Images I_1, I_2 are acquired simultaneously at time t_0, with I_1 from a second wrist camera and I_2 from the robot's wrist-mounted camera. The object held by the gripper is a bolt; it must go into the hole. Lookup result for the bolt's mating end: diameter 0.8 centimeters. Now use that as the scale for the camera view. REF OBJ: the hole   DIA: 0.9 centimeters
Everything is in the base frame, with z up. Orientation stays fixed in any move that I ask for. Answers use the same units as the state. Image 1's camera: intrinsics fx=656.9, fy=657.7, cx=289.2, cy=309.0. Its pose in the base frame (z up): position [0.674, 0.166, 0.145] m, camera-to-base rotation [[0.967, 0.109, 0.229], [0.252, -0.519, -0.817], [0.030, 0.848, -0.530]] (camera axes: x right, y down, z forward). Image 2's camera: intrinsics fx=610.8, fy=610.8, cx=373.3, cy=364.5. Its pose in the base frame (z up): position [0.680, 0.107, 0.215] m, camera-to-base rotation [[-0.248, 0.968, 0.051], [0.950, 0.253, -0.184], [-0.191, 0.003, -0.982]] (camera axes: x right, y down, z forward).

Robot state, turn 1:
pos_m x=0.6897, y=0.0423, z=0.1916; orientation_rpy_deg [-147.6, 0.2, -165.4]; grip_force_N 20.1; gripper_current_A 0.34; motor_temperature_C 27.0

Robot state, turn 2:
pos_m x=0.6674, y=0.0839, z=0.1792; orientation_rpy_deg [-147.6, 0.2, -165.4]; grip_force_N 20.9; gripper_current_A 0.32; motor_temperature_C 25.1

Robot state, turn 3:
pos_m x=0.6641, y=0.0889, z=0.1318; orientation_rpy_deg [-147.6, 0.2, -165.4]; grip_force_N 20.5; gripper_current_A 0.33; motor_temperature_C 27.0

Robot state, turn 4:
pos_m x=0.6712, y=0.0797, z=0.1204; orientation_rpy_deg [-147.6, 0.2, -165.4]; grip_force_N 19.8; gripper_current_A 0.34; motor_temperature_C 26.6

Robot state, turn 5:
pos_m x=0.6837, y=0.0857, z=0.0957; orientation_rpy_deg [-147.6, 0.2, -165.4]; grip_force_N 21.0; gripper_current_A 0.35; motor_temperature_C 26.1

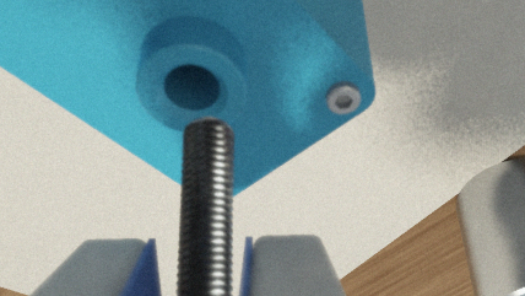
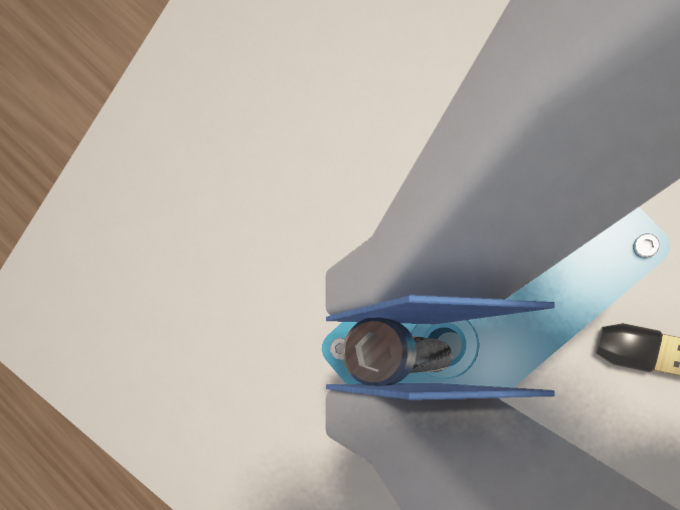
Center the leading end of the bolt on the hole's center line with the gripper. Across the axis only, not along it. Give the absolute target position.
x=0.6807, y=0.0859, z=0.0957

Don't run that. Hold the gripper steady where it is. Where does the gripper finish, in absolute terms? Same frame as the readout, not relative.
x=0.6837, y=0.0857, z=0.0957

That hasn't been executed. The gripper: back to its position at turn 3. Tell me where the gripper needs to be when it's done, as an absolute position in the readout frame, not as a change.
x=0.6641, y=0.0889, z=0.1318
